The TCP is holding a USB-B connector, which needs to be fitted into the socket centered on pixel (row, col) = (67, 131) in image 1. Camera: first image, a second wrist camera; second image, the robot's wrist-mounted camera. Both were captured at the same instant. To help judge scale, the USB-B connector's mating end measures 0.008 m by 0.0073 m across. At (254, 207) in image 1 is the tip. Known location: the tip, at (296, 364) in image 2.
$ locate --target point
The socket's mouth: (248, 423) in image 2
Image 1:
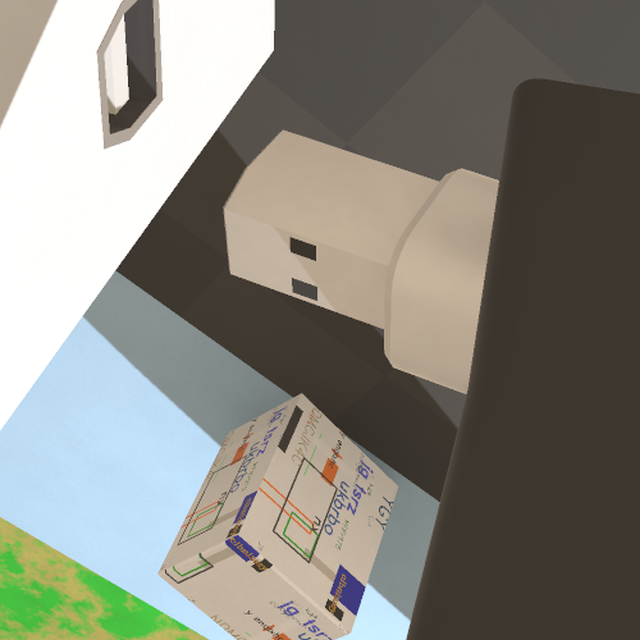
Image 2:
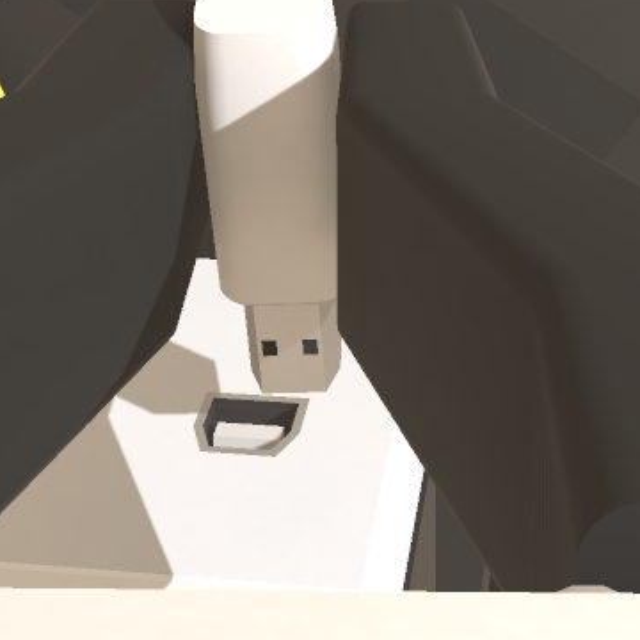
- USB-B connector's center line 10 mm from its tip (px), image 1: (392, 255)
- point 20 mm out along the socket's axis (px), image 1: (427, 127)
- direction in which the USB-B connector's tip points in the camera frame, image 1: [-0.93, -0.31, 0.20]
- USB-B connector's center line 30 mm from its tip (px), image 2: (271, 95)
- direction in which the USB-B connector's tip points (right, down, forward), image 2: [0.04, 0.84, 0.54]
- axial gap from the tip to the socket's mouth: 10.0 mm
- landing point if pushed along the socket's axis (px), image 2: (299, 457)
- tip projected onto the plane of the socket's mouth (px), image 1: (106, 177)
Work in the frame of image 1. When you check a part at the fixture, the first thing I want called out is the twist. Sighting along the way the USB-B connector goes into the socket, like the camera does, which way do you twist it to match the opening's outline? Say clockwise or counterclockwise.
clockwise
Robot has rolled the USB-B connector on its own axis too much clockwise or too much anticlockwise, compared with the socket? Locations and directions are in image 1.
anticlockwise
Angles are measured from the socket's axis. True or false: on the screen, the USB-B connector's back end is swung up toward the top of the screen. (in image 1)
False
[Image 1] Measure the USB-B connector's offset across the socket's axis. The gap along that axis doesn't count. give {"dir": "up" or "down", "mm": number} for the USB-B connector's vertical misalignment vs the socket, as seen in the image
{"dir": "down", "mm": 7.4}
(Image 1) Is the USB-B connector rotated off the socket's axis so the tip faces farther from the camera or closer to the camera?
farther
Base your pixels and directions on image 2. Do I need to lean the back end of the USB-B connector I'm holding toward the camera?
No.
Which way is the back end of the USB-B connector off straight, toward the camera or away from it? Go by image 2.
Toward the camera, by 12°.
